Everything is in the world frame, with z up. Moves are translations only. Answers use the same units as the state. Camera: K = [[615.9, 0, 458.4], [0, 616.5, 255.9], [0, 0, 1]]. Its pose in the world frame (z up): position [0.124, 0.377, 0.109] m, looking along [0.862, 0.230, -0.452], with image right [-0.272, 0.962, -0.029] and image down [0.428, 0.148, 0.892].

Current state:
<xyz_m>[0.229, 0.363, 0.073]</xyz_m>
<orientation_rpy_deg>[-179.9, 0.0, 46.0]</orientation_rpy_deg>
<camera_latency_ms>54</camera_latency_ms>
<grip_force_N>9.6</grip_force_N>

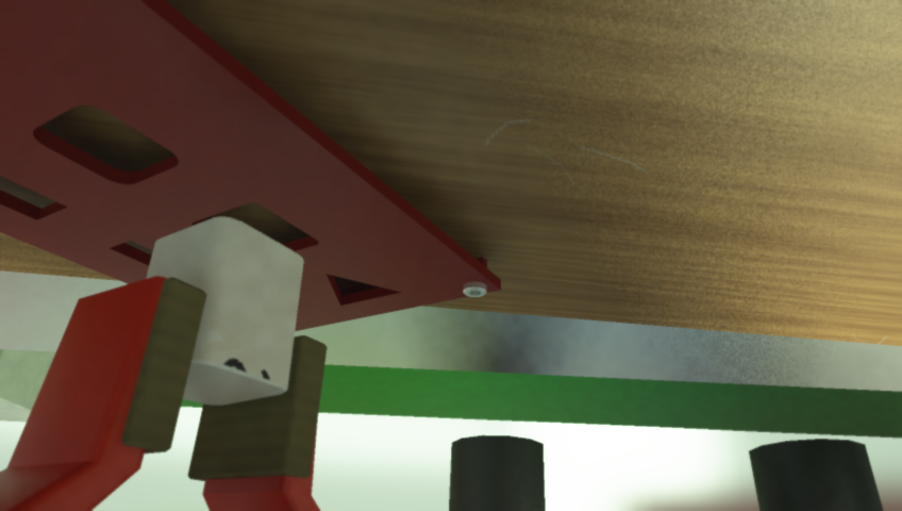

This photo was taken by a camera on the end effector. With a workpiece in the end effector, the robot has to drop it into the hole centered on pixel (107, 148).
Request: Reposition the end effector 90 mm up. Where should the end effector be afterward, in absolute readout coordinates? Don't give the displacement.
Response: [0.229, 0.363, 0.163]
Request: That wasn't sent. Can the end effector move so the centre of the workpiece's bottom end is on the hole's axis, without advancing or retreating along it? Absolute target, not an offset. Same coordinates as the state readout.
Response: [0.239, 0.335, 0.073]
